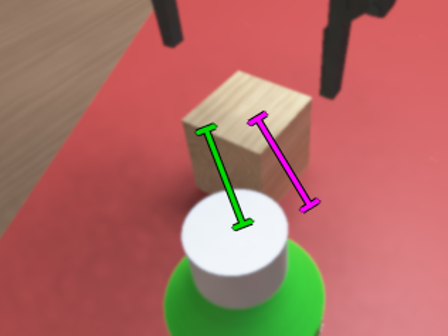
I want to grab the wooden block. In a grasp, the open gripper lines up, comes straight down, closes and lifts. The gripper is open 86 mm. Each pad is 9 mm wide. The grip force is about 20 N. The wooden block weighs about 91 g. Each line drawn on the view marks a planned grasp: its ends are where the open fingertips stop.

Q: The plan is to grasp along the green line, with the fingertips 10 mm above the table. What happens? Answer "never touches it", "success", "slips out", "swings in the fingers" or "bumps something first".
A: slips out
